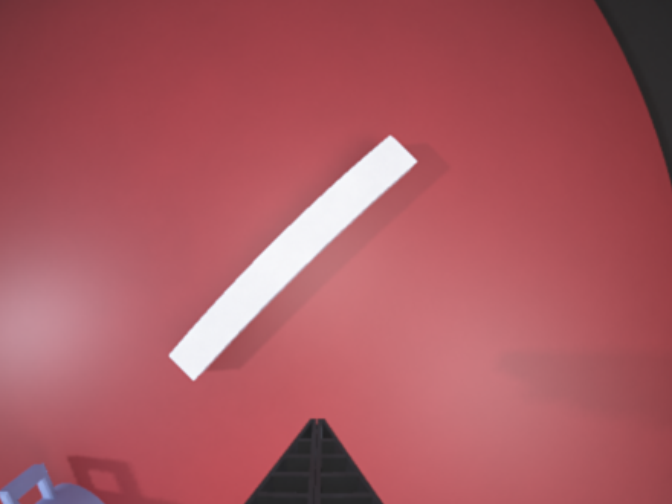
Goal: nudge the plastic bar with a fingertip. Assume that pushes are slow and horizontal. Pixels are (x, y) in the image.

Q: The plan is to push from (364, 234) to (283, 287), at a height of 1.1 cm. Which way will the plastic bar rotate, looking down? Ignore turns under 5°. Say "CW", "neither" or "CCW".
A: neither
